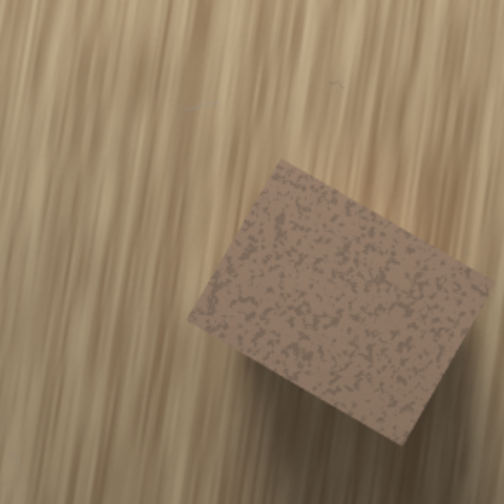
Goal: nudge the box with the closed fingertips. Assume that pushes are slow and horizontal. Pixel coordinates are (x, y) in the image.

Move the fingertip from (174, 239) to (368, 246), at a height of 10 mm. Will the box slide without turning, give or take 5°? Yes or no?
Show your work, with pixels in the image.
In the image, it goes mostly right.
The center of mass is at (345, 292). Projected to the push's height, it's at (348, 287).
The push's line passes above the center of mass.
Pushing right, above the center of mass, turns it clockwise.
Answer: No
